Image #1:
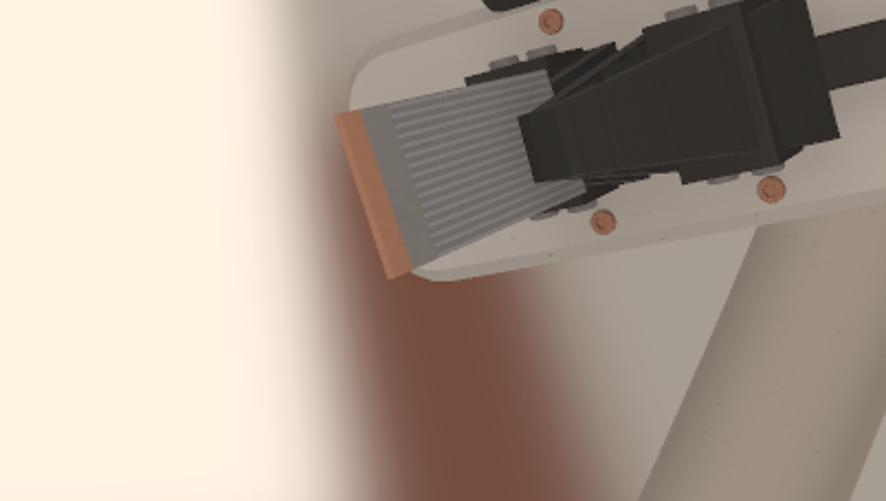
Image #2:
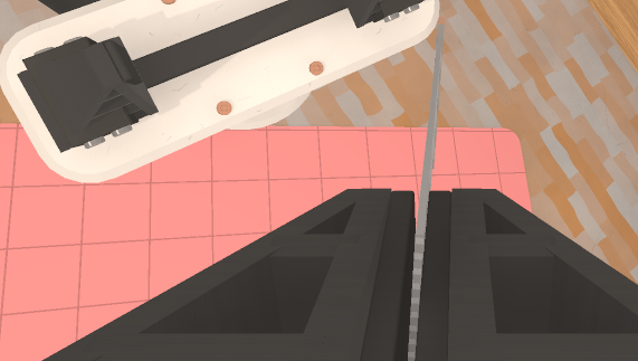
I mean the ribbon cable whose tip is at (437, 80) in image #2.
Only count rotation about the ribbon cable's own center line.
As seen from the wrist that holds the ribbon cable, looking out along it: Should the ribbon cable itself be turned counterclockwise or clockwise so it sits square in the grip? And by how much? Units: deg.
5° counterclockwise
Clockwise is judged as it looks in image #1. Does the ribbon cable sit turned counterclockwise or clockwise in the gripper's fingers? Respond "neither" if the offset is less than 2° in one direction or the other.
Counterclockwise
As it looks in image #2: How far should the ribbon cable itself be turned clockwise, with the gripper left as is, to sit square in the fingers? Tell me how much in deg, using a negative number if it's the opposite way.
-5
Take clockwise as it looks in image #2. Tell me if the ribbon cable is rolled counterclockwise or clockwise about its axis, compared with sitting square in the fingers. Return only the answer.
Clockwise
